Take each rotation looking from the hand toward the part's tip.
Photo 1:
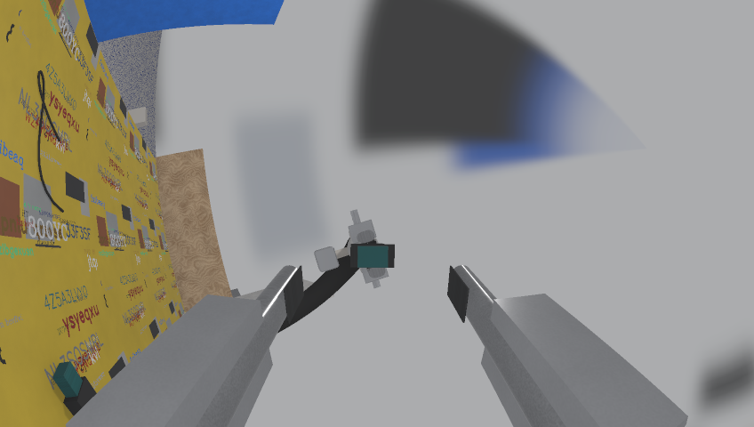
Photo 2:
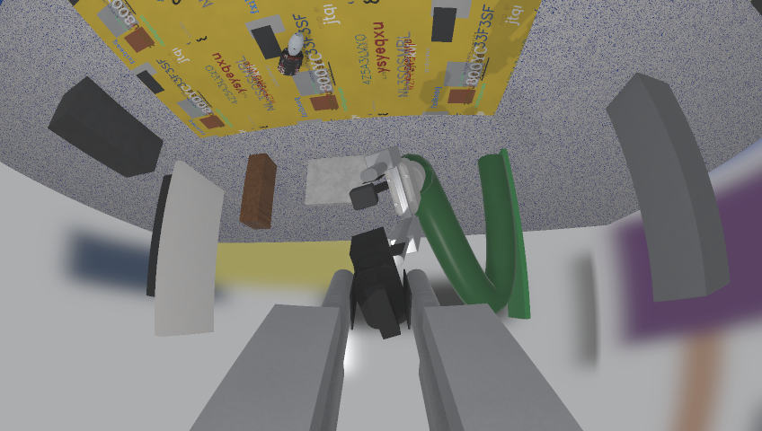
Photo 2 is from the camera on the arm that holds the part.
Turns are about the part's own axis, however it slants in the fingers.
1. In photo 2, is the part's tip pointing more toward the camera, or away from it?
Away

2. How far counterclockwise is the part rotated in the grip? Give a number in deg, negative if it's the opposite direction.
18

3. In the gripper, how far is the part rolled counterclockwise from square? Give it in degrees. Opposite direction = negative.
18
